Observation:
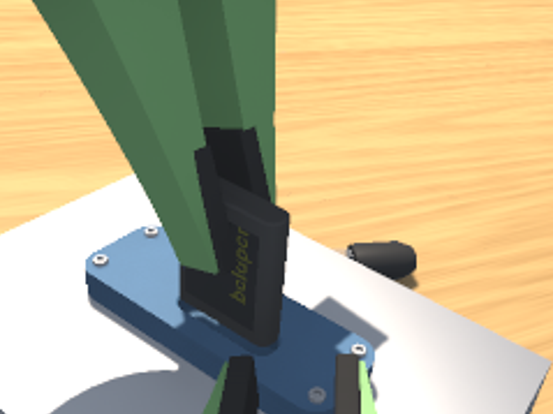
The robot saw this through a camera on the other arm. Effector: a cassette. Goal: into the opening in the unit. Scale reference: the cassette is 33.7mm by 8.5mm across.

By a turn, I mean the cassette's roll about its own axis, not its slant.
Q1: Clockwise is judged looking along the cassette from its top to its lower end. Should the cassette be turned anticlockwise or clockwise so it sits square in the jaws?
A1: Clockwise
